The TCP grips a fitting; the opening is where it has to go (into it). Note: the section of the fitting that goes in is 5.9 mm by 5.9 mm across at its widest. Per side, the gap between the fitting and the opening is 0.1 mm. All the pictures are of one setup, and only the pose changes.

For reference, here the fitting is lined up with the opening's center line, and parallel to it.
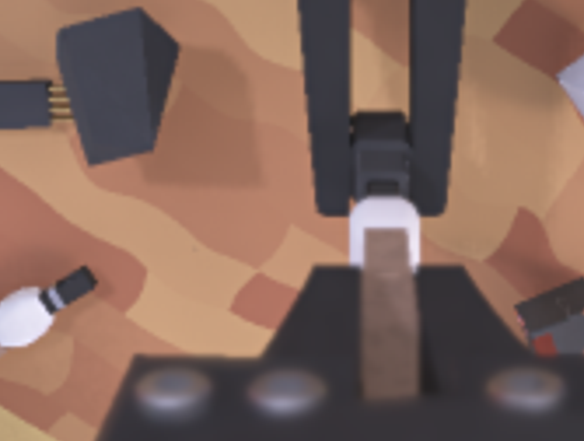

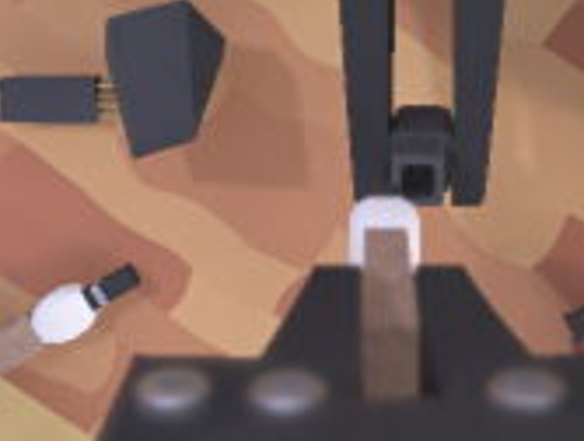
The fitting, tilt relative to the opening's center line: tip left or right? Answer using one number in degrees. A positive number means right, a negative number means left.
-4

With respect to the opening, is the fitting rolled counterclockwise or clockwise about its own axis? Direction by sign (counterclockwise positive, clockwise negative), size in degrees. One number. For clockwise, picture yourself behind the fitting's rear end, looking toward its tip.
0

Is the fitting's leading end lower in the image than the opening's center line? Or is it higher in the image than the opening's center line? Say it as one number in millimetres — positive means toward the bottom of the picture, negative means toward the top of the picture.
3
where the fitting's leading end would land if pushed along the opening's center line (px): (382, 197)
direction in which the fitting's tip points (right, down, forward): [-0.04, -0.23, 0.97]

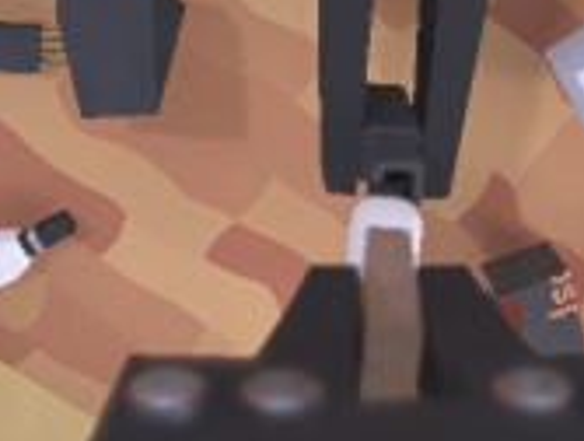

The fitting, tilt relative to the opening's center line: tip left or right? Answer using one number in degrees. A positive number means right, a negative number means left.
3

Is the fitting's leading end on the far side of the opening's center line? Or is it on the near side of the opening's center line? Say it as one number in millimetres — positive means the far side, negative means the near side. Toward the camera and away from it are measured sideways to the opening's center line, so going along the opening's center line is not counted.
-1
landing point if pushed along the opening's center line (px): (378, 183)
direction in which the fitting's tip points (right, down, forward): [-0.04, -0.23, 0.97]

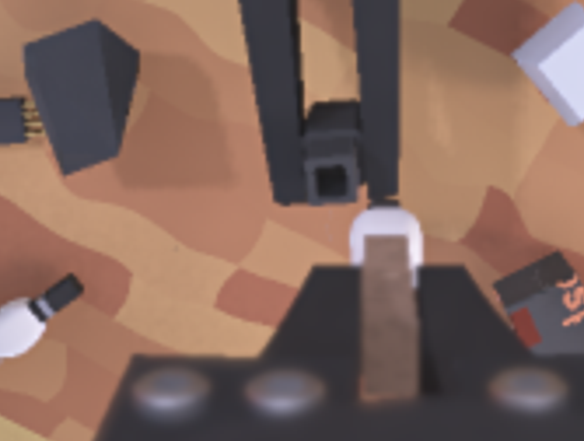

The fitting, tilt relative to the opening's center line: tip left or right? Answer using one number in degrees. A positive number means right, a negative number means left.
1

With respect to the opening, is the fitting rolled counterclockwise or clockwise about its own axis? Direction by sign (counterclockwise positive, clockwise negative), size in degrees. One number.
-3

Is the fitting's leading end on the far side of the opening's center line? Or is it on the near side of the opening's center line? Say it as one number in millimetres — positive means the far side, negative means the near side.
3
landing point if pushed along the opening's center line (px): (383, 200)
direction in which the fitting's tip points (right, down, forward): [-0.04, -0.17, 0.98]
